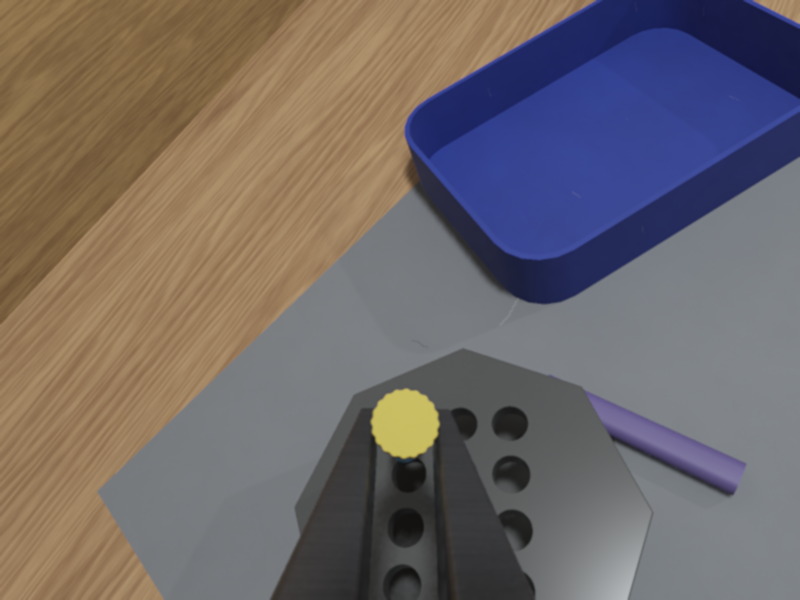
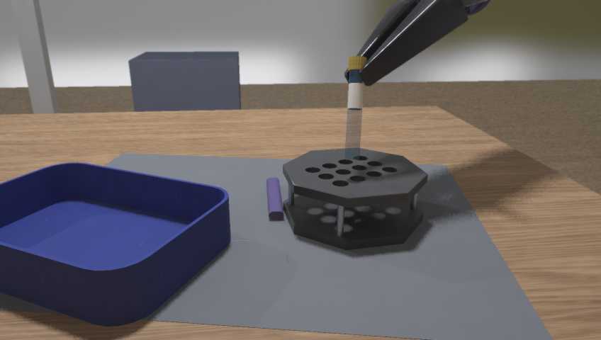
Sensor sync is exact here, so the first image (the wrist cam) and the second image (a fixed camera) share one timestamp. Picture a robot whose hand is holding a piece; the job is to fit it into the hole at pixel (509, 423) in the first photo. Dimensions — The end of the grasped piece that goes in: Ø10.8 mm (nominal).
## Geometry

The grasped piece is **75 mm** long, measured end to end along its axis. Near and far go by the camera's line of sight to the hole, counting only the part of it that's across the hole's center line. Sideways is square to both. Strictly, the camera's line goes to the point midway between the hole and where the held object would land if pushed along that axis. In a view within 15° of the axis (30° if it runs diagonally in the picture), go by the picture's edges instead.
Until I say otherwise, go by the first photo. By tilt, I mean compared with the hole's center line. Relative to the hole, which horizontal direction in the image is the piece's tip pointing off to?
Left
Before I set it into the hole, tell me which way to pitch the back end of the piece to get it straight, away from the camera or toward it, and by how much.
Away from the camera by 20°
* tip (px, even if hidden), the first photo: (404, 445)
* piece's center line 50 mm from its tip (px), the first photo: (405, 432)
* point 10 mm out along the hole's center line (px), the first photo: (506, 412)
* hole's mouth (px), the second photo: (312, 169)
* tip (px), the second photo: (351, 158)
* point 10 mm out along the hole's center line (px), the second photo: (313, 158)
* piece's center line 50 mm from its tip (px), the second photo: (355, 92)
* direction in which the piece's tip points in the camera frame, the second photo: [-0.06, 1.00, -0.01]
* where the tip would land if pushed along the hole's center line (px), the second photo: (350, 178)
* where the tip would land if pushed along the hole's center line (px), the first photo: (416, 460)
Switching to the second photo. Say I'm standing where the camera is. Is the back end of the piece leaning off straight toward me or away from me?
Away
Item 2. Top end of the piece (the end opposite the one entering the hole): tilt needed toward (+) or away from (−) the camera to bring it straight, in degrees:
21°
